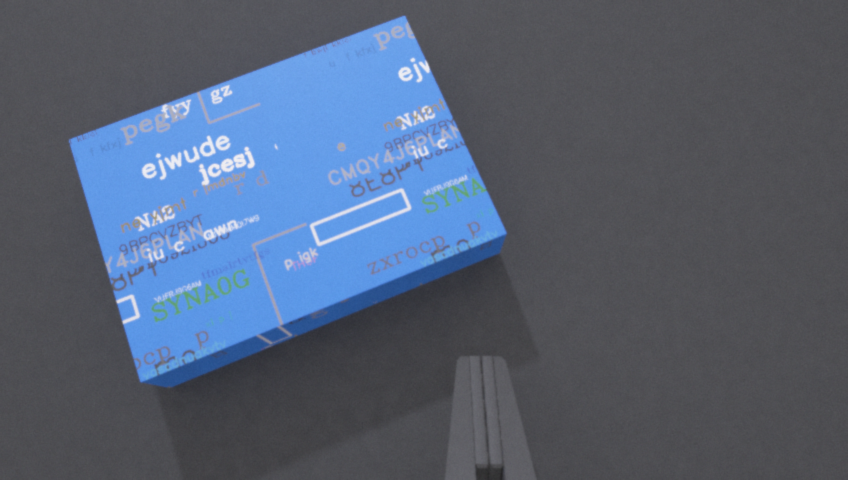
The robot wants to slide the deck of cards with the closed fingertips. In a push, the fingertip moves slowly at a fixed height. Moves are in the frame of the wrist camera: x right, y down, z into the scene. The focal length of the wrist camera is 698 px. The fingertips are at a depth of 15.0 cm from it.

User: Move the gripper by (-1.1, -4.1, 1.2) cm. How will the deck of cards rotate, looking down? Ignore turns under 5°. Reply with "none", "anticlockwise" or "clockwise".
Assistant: anticlockwise

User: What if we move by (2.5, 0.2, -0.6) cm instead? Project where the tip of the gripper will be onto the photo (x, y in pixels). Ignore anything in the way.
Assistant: (605, 376)
